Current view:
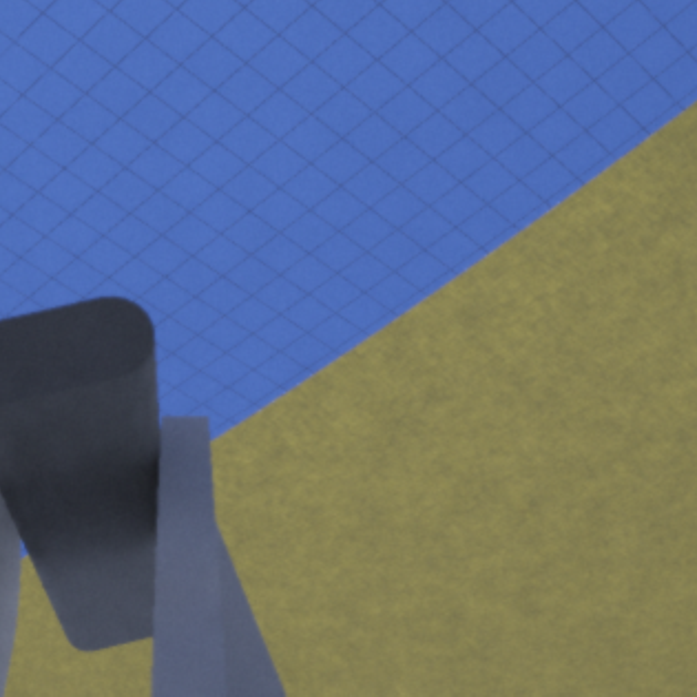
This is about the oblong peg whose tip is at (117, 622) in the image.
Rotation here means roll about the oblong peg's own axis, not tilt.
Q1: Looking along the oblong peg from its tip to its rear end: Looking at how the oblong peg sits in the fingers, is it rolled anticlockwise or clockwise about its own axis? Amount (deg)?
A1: 15.1° clockwise

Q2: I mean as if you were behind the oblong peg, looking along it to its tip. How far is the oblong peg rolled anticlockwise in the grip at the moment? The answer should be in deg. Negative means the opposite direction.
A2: 15.1

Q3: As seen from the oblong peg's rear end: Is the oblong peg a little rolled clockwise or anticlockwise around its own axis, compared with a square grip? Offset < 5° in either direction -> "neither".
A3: anticlockwise

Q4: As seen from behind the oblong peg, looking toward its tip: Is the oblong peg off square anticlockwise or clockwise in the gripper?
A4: anticlockwise
